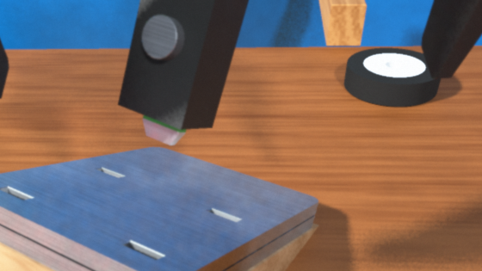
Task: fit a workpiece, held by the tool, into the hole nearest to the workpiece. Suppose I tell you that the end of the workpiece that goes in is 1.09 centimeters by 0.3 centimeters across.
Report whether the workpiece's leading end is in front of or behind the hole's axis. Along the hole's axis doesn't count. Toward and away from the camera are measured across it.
Behind
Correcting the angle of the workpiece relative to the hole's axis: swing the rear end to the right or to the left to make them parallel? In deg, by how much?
Left, 6 deg
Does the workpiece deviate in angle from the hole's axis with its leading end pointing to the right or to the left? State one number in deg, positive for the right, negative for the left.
-6
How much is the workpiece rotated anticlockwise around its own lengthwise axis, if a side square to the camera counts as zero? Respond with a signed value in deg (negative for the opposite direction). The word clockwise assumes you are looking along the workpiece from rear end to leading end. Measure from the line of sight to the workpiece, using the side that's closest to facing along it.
-31
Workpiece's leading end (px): (160, 140)
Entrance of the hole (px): (142, 249)
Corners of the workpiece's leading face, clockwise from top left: (146, 135), (150, 135), (174, 144), (170, 145)
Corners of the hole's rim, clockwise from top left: (122, 244), (130, 240), (163, 255), (155, 259)
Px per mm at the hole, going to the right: 3.8
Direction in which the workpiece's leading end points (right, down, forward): [-0.27, 0.90, 0.35]
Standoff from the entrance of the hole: 29.4 mm
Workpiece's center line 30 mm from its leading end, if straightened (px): (178, 9)
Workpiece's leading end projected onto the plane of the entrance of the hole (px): (145, 247)
